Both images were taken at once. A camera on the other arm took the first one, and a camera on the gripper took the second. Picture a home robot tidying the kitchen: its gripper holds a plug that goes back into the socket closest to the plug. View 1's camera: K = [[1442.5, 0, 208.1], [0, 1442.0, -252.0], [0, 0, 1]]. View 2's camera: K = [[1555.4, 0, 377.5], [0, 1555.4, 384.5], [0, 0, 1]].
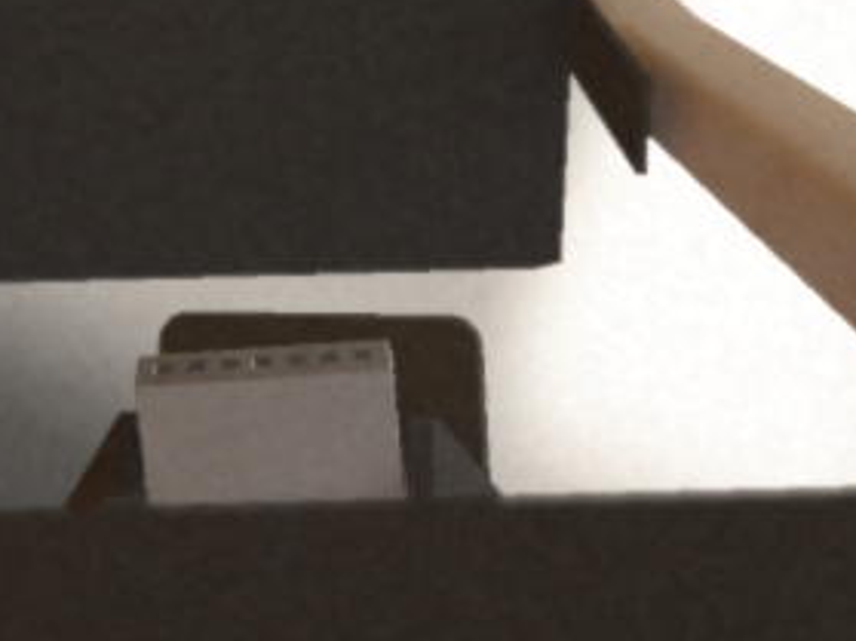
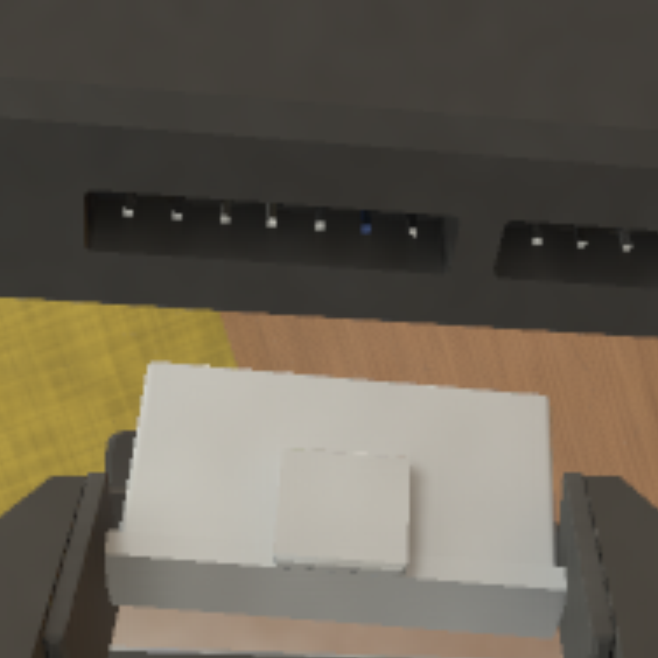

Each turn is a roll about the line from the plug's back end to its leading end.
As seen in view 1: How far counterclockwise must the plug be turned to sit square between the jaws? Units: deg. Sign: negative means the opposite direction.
-5
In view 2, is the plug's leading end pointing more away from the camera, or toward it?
Away
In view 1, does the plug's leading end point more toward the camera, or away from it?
Toward
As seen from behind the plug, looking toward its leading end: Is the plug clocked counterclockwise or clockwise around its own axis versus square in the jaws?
Clockwise
